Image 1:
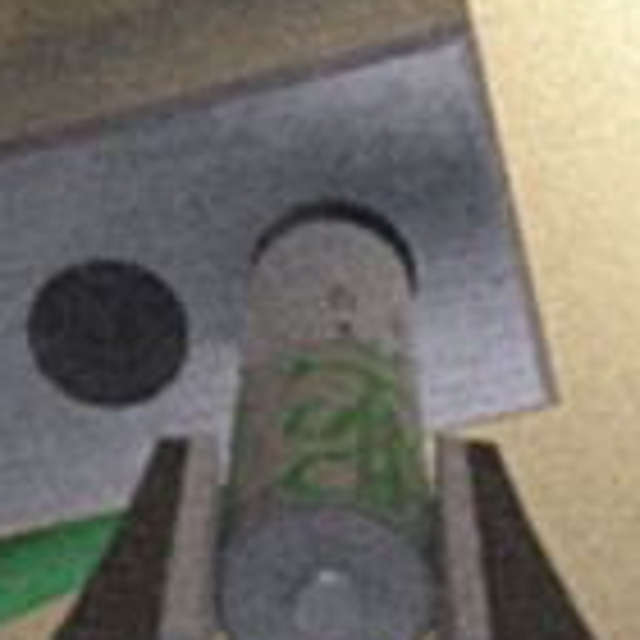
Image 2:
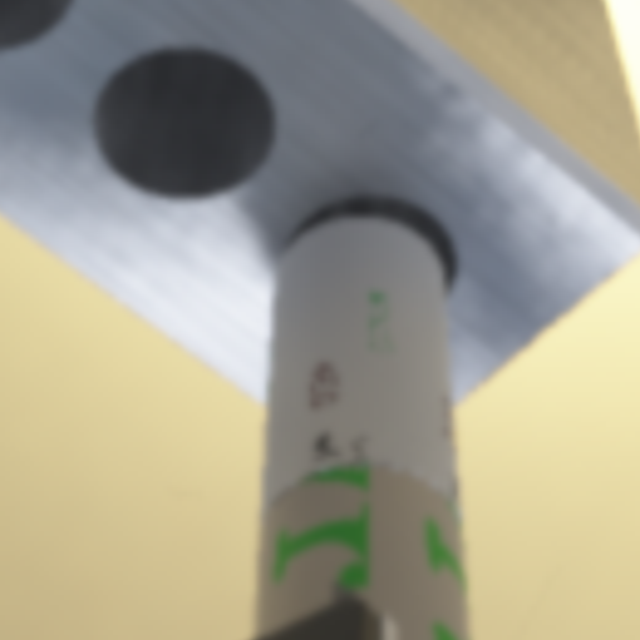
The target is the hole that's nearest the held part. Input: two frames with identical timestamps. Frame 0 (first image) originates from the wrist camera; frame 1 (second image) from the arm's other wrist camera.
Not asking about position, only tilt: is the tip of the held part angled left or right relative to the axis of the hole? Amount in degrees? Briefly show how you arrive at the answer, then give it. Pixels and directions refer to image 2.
Tip at [358, 284]
20 mm back along its center line: [360, 480]
If it were straight, that would be at [360, 480]
The difference has a component of 0.0 px left
At about 13.82 px/mm, that's 0.0 / 13.82 = 0.0 mm
Its tail end leans asin(0.0 / 20) = 0° that way
Answer: 0 degrees
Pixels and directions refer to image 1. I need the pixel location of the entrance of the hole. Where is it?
[333, 279]
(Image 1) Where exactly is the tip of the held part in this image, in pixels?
[329, 297]
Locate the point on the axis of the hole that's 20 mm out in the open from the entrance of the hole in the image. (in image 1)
[332, 373]
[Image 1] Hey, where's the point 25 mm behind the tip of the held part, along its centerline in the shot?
[327, 422]
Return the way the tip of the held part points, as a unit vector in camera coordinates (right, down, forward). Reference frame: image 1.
[0.01, -0.44, 0.90]
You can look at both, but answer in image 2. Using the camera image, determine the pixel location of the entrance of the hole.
[370, 267]
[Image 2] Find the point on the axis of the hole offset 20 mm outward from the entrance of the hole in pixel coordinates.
[374, 458]
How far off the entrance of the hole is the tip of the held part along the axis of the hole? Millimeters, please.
1.7 mm
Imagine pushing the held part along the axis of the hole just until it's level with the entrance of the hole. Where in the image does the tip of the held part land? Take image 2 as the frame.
[358, 270]
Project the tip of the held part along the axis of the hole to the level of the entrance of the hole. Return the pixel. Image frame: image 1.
[329, 289]
